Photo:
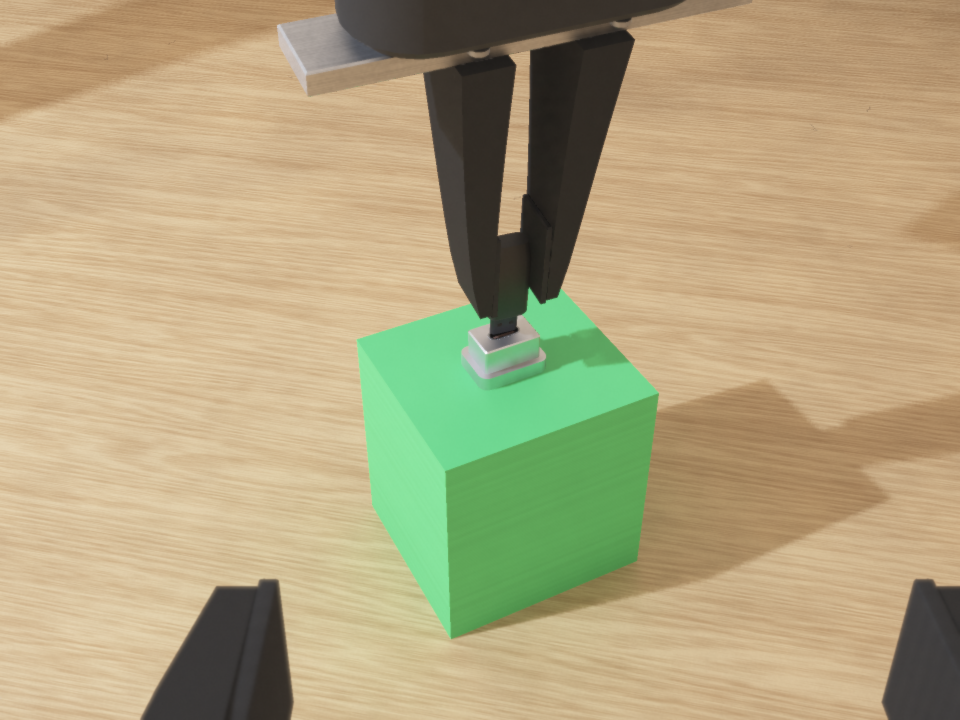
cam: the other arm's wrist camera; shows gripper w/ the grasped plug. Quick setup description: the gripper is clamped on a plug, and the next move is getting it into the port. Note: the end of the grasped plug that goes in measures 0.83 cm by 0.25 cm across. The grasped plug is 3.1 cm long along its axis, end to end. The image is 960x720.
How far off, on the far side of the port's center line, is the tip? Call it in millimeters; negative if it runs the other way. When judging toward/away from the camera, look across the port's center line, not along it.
0.6
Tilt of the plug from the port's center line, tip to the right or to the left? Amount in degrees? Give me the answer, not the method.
Left, 2.8 degrees
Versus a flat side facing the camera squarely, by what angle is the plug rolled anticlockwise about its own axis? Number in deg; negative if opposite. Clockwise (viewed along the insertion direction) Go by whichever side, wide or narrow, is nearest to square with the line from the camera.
26.7
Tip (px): [503, 330]
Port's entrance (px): [504, 332]
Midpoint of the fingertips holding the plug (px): [507, 293]
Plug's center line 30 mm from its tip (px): [509, 242]
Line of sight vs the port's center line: 50.9 degrees
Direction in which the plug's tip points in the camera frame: [-0.05, 0.77, 0.63]
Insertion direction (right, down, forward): [0.00, 0.76, 0.65]
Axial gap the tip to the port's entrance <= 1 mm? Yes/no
Yes
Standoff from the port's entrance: 0.4 mm
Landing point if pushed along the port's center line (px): [503, 331]
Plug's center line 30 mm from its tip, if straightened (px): [504, 243]
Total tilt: 3.0 degrees
